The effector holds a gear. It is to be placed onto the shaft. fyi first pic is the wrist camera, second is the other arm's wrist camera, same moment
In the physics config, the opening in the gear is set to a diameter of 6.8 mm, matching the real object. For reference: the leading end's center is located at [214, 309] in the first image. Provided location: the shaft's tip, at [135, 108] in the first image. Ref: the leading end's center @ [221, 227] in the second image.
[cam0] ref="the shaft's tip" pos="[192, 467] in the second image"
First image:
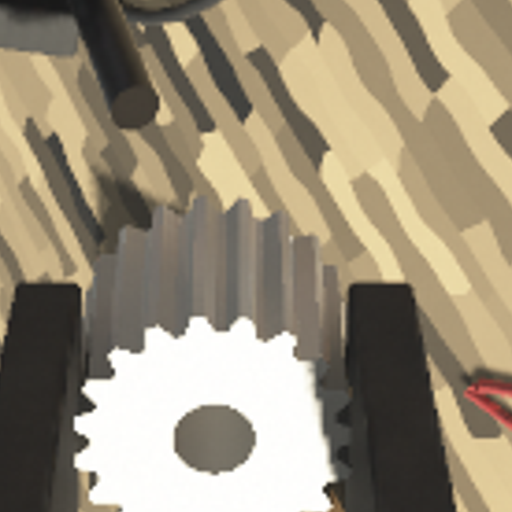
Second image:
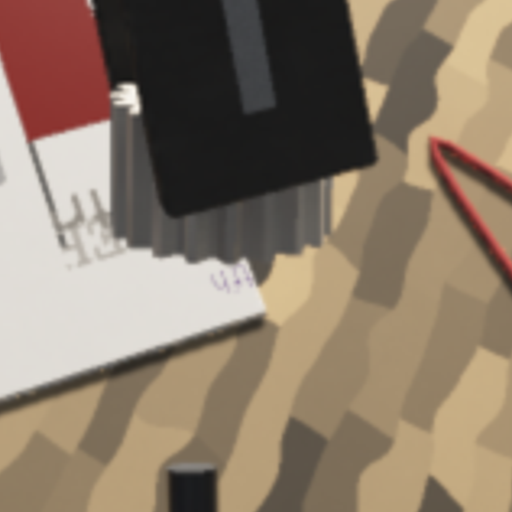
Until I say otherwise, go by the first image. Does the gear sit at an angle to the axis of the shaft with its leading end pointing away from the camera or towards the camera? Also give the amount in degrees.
Away, 7°

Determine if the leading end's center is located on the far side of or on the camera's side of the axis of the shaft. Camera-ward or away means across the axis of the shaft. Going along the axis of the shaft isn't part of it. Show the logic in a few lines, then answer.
The first image: leading end at [214, 309], shaft at [135, 108]
The second image: leading end at [221, 227], shaft at [192, 467]
Let g be the gap along the axis, d the offset away from the first image's camera, and s the offset to the right in the first image
s ≈ 0.0 mm
In the first image it looks 17.7 mm out along the axis: 0.65 g + 0.76 d = 17.7
In the second image it looks 22.7 mm out along the axis: 0.99 g + 0.07 d + 0.13 s = 22.7
Solving: g = 22.7 mm, d = 3.9 mm
Final answer: Far side

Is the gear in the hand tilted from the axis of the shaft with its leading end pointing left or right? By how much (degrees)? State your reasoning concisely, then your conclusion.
Leading end at [214, 309]
10 mm back along its center line: [214, 402]
If it were straight, that would be at [251, 400]
The difference has a component of 35.1 px left
At about 12.56 px/mm, that's 35.1 / 12.56 = 2.8 mm
Its tail end leans asin(2.8 / 10) = 16° that way, so its leading end points right
Final answer: Right, 16°

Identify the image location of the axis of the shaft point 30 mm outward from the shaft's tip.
[227, 340]

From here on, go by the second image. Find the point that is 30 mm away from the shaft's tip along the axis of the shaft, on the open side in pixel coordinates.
[185, 154]

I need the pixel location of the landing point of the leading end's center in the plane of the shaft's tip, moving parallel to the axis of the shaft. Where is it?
[227, 462]

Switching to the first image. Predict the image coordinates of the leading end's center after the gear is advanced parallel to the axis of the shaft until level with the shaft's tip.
[147, 139]
